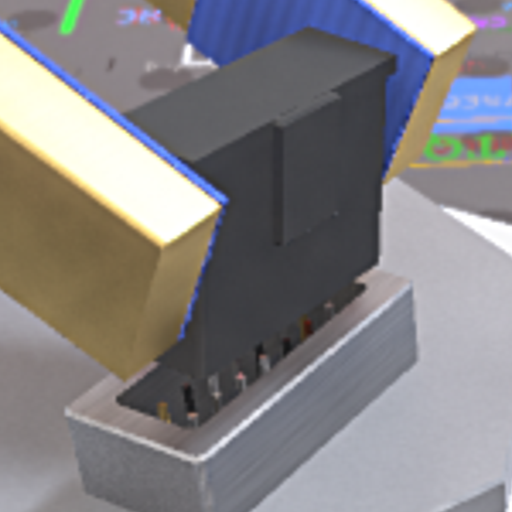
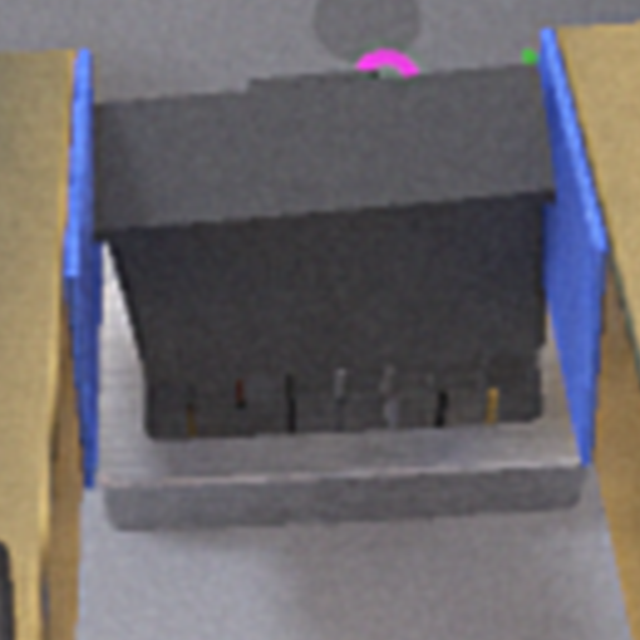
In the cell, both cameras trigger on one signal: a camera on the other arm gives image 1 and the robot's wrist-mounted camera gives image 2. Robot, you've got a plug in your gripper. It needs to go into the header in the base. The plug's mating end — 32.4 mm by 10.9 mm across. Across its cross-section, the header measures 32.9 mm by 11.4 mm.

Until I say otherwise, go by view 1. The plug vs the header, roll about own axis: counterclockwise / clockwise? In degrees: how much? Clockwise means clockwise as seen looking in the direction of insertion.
0 degrees
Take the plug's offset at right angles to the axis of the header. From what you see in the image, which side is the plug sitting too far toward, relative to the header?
The right
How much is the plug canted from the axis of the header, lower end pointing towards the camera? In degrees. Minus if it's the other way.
1
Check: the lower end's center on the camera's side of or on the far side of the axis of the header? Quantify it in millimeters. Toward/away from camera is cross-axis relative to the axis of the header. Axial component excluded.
2 mm to the camera's side
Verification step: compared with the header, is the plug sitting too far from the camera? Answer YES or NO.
NO
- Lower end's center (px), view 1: [258, 303]
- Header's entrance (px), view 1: [246, 341]
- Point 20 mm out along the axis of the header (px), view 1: [221, 179]
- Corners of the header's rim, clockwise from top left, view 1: [109, 401], [292, 261], [371, 285], [193, 432]
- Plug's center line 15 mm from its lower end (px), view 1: [256, 177]
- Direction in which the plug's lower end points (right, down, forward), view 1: [-0.10, 0.77, 0.63]
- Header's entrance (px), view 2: [341, 370]
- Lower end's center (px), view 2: [341, 313]
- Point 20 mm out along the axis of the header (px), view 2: [346, 262]
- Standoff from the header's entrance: 6 mm
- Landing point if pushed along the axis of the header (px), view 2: [340, 342]
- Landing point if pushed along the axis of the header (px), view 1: [264, 347]
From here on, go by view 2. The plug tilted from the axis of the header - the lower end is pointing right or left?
Right
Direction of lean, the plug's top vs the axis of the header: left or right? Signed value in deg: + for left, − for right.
5
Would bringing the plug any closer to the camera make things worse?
No
